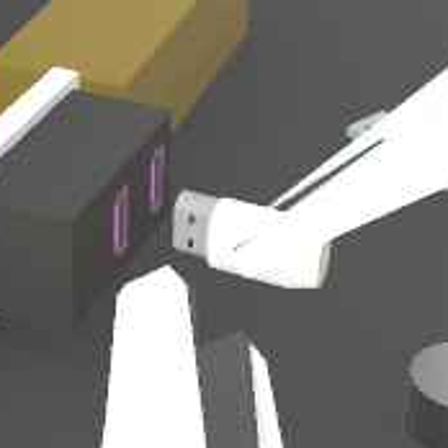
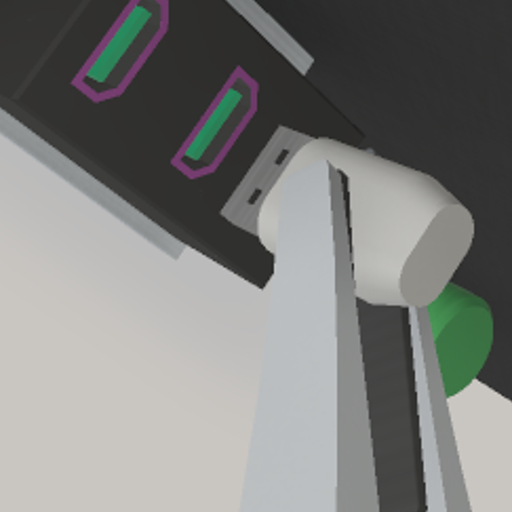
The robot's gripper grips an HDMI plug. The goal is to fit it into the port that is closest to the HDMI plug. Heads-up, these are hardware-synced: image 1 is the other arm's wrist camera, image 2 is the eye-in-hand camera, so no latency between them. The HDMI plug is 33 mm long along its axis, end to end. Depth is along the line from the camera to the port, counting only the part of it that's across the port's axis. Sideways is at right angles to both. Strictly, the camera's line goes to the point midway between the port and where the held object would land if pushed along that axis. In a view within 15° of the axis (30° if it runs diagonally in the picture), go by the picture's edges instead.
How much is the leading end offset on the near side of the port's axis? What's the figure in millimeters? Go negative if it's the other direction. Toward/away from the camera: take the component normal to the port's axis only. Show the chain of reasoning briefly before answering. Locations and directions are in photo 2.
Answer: Photo 2: leading end at (259, 177), port at (220, 127)
Photo 1: leading end at (177, 221), port at (120, 223)
Let g be the gap along the axis, d the offset away from photo 2's camera, and s the offset downward in photo 2
s ≈ 4.0 mm
In photo 2 it looks 7.3 mm out along the axis: 0.6 g + 0.8 d - 0.02 s = 7.3
In photo 1 it looks 11.8 mm out along the axis: 0.94 g - 0.24 d - 0.26 s = 11.8
Solving: g = 13.4 mm, d = -0.9 mm
Answer: 0.9

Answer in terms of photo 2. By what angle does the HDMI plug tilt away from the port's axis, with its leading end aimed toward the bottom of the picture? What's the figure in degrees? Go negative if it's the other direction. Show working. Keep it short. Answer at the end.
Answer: Leading end at (259, 177)
30 mm back along its center line: (415, 246)
If it were straight, that would be at (413, 250)
The difference has a component of 4.8 px toward the top of the picture
At about 8.91 px/mm, that's 4.8 / 8.91 = 0.5 mm
Its rear end leans asin(0.5 / 30) = 1° that way, so its leading end points toward the bottom of the picture
Answer: 1

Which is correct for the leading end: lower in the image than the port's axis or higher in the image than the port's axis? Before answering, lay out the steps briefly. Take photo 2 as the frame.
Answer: Leading end at (259, 177), port at (220, 127)
Gap along the axis ≈ 13.5 mm
Pushed straight in, it lands at (203, 150)
Its miss has a component of 28.4 px toward the bottom of the picture
Scale that way ≈ 7.13 px/mm
Offset = 28.4 / 7.13 = 4.0 mm
Answer: lower

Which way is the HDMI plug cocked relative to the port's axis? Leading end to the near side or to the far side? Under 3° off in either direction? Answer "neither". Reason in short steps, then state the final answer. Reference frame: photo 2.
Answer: If it were straight, the HDMI plug would be seen about 40° from end-on
It's seen about 40° from end-on
Its rear end leans 40 - 40 = 0°
Answer: neither
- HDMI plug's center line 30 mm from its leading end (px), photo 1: (308, 256)
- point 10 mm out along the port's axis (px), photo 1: (161, 233)
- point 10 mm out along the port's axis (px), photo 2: (261, 145)
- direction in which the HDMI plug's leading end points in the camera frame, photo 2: [-0.59, -0.23, 0.77]
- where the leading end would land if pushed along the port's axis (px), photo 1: (120, 207)
